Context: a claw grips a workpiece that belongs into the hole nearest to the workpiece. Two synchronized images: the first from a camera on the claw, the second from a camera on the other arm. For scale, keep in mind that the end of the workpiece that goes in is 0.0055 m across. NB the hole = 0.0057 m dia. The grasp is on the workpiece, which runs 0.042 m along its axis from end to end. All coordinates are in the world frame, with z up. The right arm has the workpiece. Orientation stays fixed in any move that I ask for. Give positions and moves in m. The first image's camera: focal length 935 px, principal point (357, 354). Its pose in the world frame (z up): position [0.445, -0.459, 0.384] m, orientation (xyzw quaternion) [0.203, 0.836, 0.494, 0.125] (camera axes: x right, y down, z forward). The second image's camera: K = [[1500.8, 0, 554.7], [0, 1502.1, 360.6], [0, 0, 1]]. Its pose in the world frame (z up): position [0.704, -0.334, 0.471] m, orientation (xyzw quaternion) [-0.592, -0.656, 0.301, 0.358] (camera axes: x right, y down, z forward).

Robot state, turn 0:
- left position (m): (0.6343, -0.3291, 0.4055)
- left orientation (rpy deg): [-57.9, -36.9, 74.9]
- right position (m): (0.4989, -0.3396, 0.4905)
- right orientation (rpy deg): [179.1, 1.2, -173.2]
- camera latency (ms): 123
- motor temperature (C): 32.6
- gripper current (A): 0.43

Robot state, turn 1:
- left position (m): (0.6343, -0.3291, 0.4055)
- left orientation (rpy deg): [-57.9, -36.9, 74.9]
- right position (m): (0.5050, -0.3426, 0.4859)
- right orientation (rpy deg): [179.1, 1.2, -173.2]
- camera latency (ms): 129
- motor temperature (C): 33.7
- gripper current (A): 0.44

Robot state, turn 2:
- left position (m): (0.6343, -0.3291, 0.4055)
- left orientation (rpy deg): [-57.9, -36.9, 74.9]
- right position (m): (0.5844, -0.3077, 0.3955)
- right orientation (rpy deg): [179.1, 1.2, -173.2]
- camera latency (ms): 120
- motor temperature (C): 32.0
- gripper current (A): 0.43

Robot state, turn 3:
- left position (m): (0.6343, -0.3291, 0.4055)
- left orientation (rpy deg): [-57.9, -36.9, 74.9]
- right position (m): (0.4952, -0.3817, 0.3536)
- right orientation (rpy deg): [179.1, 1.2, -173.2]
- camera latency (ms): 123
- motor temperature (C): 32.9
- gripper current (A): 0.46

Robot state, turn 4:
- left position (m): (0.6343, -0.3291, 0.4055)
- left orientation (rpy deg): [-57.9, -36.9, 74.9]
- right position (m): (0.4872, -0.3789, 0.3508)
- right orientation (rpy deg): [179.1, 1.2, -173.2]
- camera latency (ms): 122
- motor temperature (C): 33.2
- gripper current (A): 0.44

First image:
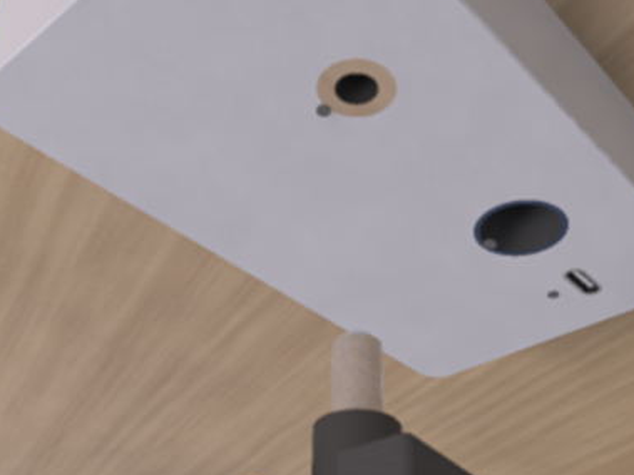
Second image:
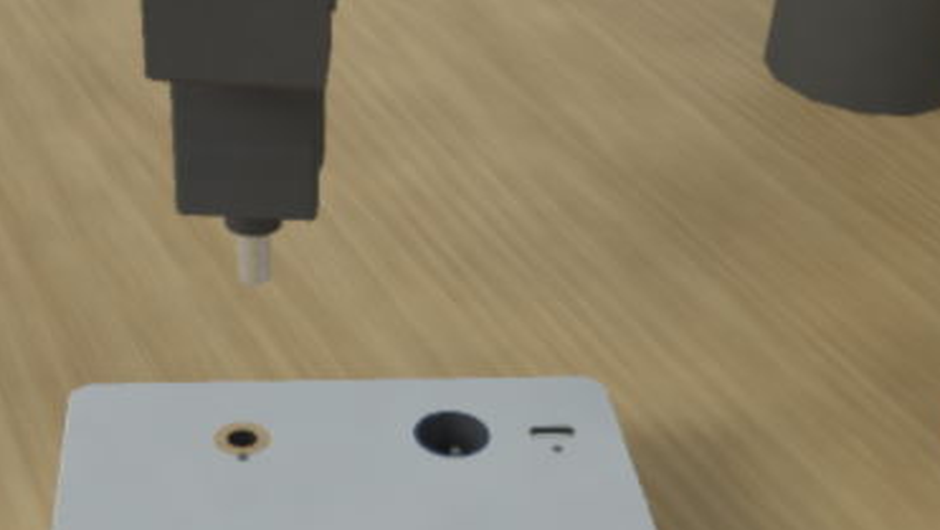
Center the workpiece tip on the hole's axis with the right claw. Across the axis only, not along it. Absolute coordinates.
(0.4864, -0.3813, 0.3508)
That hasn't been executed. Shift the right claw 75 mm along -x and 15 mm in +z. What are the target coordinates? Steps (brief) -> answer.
Now at (0.4872, -0.3789, 0.3508)
Move by (-0.0750, 0.0000, 0.0150)
x: 0.4872 - 0.0750 = 0.4122
y: -0.3789 + 0.0000 = -0.3789
z: 0.3508 + 0.0150 = 0.3658
Answer: (0.4122, -0.3789, 0.3658)
